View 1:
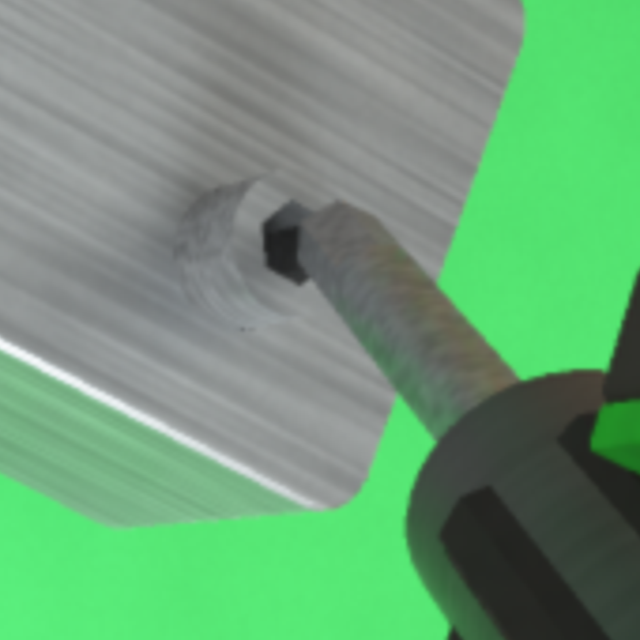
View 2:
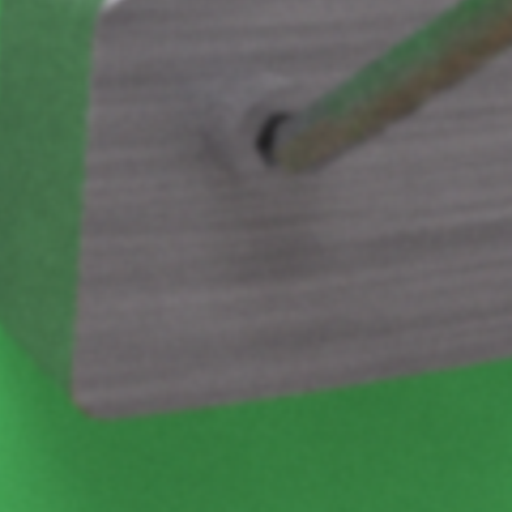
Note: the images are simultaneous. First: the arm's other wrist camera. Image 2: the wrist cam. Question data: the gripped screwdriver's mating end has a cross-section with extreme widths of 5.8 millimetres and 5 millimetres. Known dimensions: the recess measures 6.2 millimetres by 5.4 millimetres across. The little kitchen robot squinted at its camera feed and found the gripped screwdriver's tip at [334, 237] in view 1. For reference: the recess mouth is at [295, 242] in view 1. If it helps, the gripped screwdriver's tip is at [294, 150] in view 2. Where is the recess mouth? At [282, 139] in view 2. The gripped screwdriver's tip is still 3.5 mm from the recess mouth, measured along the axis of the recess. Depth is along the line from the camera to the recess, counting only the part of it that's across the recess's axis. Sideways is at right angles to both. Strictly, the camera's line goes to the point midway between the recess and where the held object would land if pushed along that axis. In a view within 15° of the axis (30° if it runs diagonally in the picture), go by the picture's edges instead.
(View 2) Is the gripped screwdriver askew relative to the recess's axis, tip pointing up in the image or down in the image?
down
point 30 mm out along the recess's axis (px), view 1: [617, 159]
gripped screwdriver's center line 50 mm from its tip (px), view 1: [593, 550]
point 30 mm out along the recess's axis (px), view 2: [455, 231]
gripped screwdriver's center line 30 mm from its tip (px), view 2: [487, 24]
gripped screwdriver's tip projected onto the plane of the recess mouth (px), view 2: [277, 141]
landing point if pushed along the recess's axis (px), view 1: [302, 245]
